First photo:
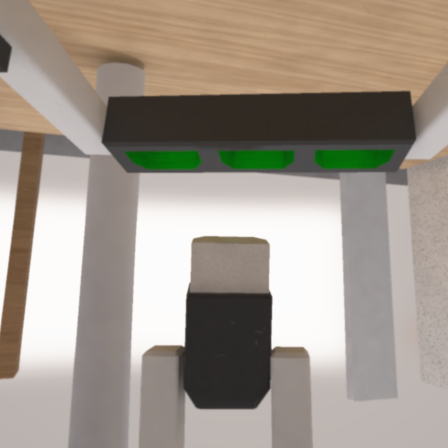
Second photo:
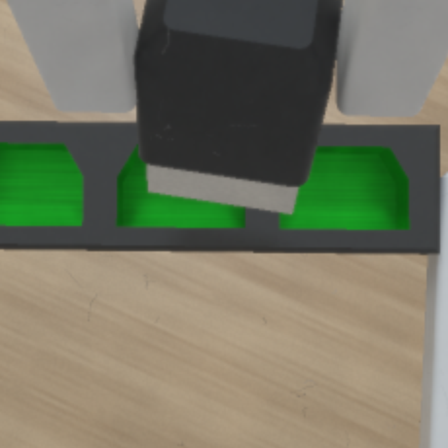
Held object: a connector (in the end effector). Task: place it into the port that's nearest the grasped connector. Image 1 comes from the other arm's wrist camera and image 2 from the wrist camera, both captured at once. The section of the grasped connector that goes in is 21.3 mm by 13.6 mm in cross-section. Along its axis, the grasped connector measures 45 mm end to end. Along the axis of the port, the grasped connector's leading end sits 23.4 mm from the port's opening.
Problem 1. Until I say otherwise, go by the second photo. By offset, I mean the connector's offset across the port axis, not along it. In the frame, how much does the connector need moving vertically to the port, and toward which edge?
2.1 mm, toward the bottom edge
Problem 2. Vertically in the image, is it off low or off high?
High
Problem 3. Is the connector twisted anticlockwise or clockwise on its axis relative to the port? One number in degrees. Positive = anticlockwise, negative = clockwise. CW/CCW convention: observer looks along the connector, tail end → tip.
-8.7
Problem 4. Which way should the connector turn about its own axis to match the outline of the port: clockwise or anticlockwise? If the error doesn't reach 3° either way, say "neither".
anticlockwise
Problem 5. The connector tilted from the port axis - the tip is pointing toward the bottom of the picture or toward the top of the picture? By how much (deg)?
down, 21.6°
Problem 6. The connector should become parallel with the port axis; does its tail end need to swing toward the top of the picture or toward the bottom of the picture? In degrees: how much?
down, 21.6°
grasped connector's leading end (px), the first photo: (230, 239)
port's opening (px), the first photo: (257, 160)
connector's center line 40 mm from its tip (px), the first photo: (226, 380)
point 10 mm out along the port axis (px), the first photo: (256, 192)
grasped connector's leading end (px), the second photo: (226, 162)
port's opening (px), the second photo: (181, 185)
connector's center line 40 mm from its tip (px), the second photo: (242, 12)
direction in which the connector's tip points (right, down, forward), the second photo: [-0.02, 0.43, 0.90]
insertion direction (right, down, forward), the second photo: [0.01, 0.07, 1.00]
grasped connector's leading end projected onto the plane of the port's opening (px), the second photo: (224, 173)
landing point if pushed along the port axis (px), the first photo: (233, 163)
